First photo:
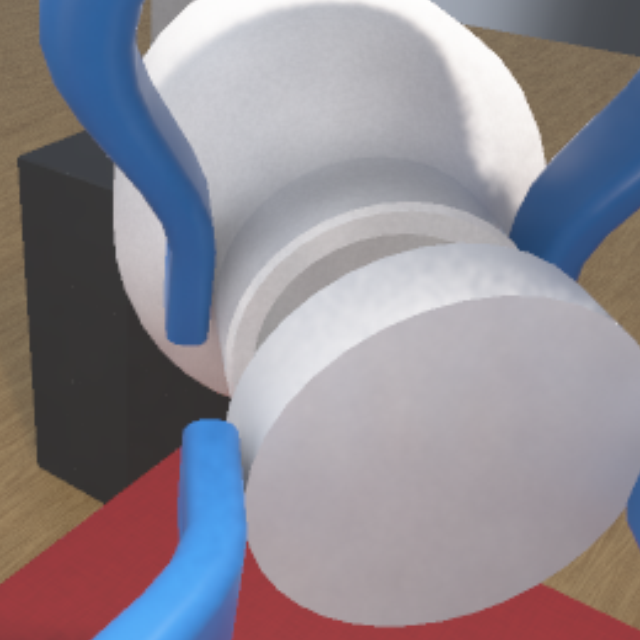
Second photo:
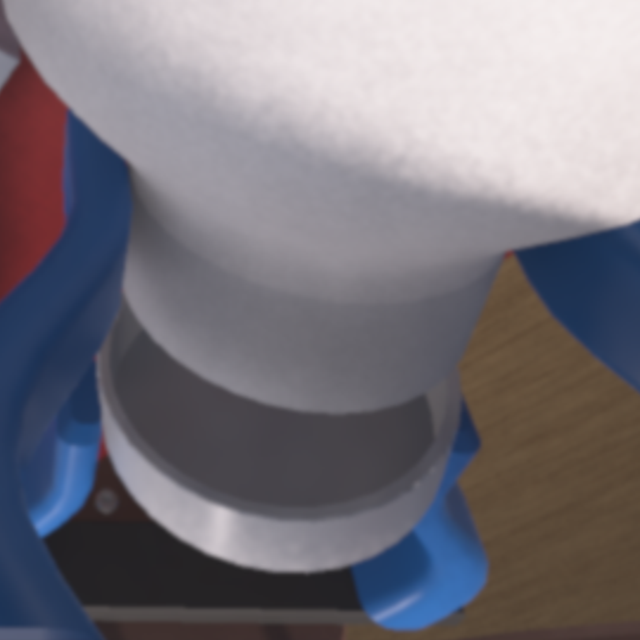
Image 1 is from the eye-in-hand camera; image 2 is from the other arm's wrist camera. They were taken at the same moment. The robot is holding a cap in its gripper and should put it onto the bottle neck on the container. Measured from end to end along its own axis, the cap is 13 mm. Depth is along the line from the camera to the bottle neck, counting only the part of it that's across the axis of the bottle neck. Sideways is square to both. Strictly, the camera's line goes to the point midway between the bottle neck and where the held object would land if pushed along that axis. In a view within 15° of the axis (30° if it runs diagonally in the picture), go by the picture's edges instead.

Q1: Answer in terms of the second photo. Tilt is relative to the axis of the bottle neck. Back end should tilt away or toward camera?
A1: toward
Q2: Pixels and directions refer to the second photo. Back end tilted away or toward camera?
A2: away
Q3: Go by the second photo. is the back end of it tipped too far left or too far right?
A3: right
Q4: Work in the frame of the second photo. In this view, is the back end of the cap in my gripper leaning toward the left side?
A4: No
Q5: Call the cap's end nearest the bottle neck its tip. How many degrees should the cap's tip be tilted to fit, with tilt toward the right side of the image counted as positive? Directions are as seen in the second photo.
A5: 5°
